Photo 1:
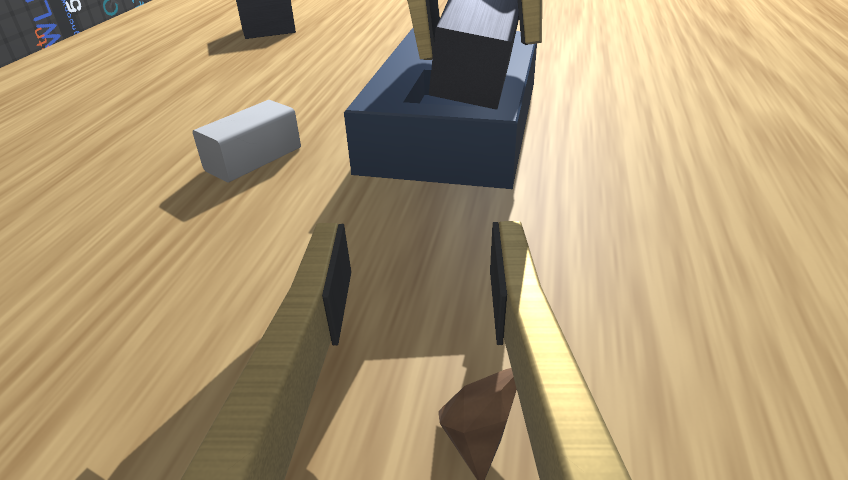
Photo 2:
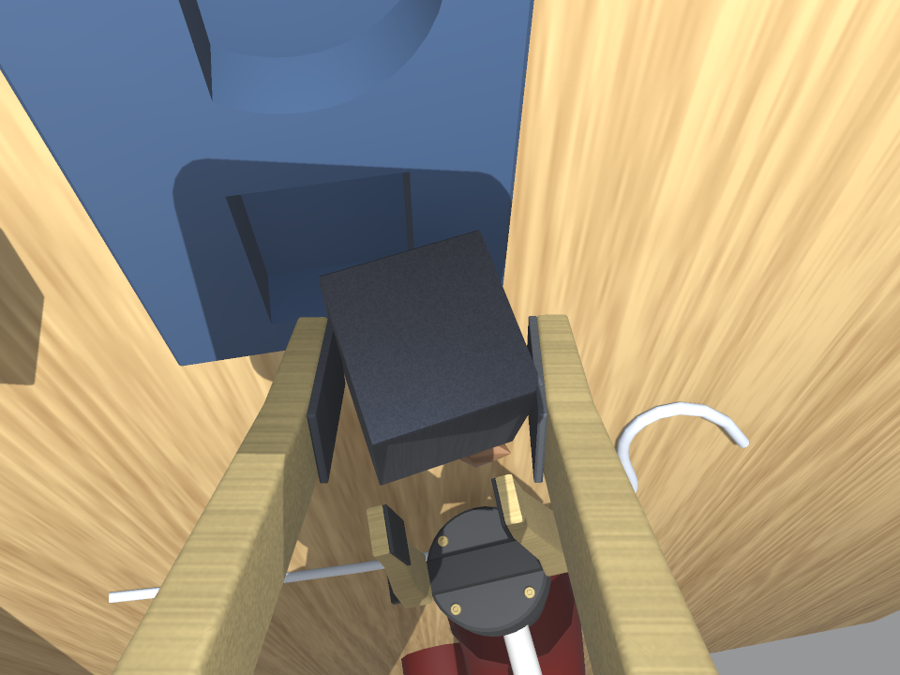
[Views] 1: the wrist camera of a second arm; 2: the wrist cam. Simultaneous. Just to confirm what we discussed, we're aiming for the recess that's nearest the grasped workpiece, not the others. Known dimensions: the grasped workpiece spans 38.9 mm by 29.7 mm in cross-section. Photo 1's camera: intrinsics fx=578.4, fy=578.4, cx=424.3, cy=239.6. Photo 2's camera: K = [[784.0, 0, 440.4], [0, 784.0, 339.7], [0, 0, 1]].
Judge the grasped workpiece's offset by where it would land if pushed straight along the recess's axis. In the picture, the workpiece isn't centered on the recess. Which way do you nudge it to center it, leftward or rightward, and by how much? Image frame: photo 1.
Leftward, 10.6 mm

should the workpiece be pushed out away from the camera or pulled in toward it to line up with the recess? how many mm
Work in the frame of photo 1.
pushed out away from the camera, 8.2 mm

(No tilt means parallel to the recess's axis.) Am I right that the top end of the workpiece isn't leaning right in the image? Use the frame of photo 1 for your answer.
No

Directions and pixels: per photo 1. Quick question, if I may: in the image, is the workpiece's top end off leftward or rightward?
It is off 7° rightward.

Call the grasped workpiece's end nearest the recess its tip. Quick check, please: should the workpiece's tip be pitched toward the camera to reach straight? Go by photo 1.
Yes

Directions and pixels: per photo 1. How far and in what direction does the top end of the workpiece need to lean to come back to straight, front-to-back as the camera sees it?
13° away from the camera

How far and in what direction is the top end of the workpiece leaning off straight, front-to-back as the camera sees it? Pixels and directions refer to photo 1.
13° toward the camera
